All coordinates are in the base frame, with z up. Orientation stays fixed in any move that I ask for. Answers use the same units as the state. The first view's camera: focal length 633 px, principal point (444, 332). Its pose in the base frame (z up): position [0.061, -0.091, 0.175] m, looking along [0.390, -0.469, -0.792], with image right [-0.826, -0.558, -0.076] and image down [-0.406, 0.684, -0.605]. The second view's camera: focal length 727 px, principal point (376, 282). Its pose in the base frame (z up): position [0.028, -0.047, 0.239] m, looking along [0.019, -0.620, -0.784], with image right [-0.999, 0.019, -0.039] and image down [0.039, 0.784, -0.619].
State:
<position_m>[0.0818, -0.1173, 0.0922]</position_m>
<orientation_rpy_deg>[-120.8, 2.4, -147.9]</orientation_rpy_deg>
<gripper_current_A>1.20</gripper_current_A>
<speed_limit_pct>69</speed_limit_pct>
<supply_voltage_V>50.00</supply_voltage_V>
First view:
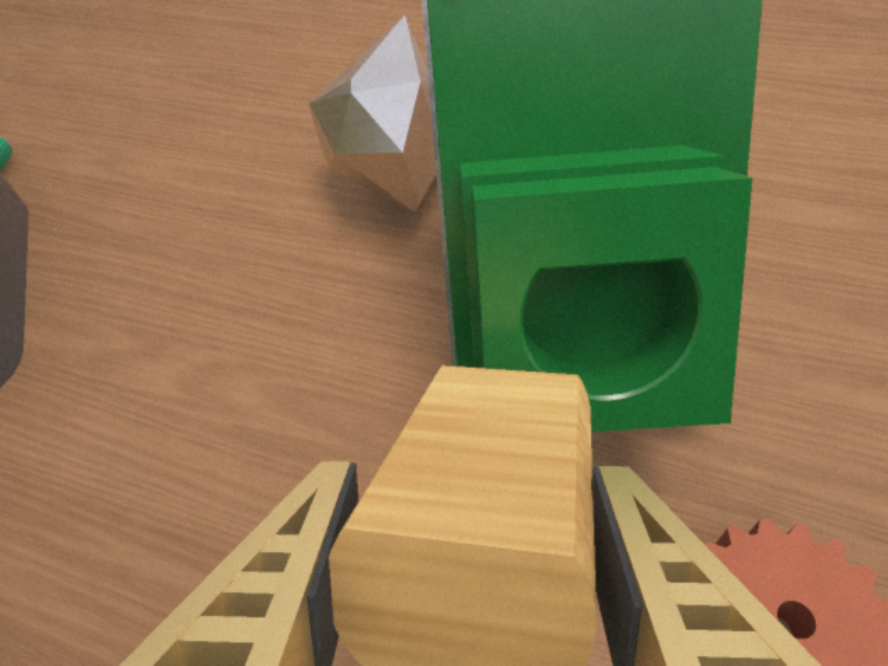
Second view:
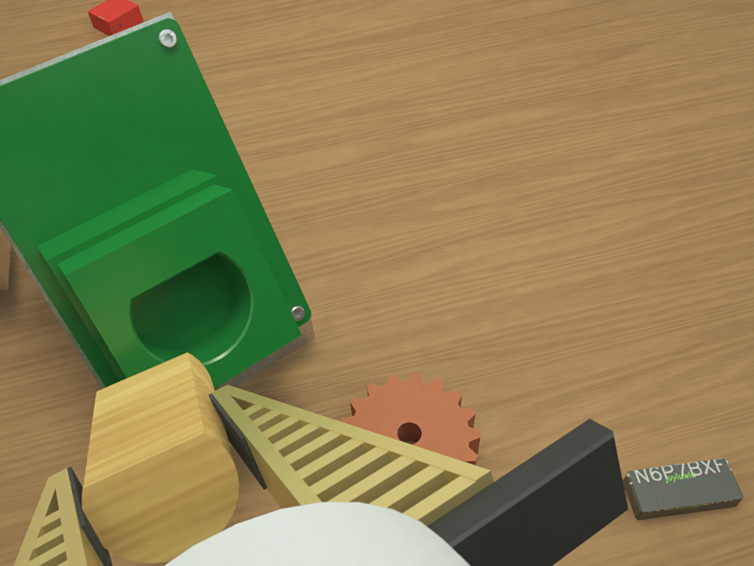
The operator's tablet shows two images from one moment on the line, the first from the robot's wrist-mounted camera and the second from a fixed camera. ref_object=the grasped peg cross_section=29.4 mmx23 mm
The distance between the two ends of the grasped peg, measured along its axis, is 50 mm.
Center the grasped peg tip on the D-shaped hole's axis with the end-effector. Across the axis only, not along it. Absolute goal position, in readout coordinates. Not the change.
[0.0688, -0.1350, 0.1030]
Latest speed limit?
69%
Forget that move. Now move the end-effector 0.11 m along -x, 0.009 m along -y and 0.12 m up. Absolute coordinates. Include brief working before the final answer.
Now at [0.0818, -0.1173, 0.0922]
Move by [-0.1100, -0.0090, 0.1200]
x: 0.0818 - 0.1100 = -0.0282
y: -0.1173 - 0.0090 = -0.1263
z: 0.0922 + 0.1200 = 0.2122
=> [-0.0282, -0.1263, 0.2122]
